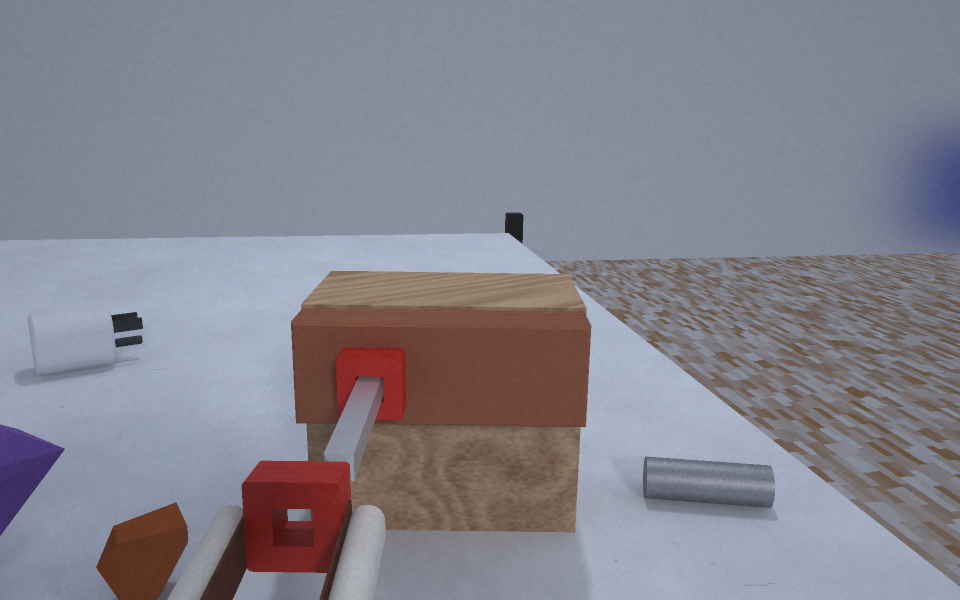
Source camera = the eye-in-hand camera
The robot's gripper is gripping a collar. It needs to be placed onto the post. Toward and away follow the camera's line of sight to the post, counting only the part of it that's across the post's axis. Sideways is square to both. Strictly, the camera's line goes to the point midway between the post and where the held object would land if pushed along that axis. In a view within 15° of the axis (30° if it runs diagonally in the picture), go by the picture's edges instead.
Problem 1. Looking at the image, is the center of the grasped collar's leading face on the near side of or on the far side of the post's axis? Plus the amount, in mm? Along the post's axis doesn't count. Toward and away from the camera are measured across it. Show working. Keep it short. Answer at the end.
Leading end at (306, 503), post at (337, 470)
Gap along the axis ≈ 13.7 mm
Pushed straight on, it lands at (320, 471)
Its miss has a component of 6.8 px to the far side
Scale that way ≈ 4.16 px/mm
Offset = 6.8 / 4.16 = 1.6 mm
=> Far side, 1.6 mm

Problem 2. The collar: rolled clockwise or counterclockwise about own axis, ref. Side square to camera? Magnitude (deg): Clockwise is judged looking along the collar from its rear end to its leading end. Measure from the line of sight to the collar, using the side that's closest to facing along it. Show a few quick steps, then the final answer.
Across its leading end, its midline runs from (260, 502) to (351, 504)
Square to the camera, that would run from (265, 482) to (346, 524)
So it's rolled about 29° counterclockwise
=> Counterclockwise, 29 deg

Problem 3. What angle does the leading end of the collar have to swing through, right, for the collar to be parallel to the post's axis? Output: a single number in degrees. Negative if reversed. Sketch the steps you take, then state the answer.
Leading end at (306, 503)
10 mm back along its center line: (292, 528)
If it were straight, that would be at (294, 530)
The difference has a component of 2.5 px left
At about 5.38 px/mm, that's 2.5 / 5.38 = 0.5 mm
Its rear end leans asin(0.5 / 10) = 3° that way, so its leading end points right
=> -3

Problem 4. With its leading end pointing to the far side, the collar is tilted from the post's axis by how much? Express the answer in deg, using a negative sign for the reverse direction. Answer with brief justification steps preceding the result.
If it were straight, the collar would be seen about 32° from end-on
It's seen about 30° from end-on
Its rear end leans 32 - 30 = 2° to the near side, so its leading end points to the far side
=> 2
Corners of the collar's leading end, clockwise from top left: (258, 459), (350, 461), (353, 545), (263, 544)
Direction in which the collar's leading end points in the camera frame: [0.03, -0.20, 0.98]
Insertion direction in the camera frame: [0.00, -0.25, 0.97]
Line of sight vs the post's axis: 29 deg
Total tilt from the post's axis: 3 deg
